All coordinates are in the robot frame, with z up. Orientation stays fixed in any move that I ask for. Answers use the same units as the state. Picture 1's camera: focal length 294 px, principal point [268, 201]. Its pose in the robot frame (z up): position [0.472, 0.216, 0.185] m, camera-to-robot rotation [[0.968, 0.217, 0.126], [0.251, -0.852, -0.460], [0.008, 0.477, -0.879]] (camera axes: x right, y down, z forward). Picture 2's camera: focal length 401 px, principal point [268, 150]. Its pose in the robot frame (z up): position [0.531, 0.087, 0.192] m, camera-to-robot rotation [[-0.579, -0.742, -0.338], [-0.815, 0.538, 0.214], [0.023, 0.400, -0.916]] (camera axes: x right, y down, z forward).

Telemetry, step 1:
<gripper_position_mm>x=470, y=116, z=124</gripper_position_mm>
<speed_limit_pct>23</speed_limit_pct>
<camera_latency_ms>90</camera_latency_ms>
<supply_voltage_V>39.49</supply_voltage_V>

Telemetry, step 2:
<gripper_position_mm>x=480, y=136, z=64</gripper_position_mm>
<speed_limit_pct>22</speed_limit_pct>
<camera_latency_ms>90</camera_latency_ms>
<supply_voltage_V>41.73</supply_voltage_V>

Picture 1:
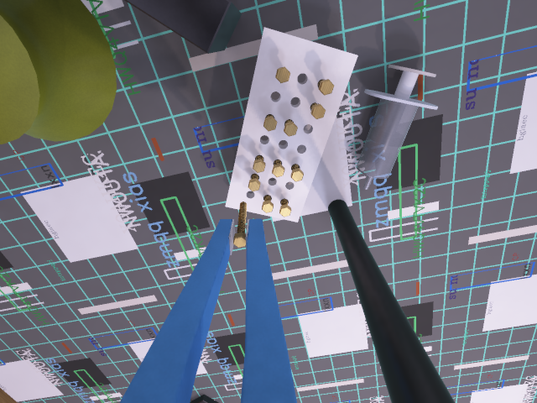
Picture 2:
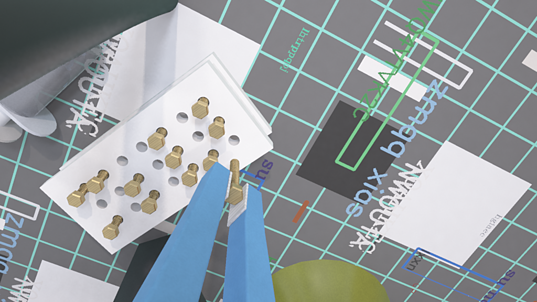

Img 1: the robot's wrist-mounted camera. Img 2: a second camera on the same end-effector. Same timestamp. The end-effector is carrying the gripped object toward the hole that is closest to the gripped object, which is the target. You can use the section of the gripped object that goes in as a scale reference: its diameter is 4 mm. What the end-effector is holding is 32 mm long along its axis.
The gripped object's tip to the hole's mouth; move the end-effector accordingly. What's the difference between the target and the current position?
x=4, y=-1, z=-16
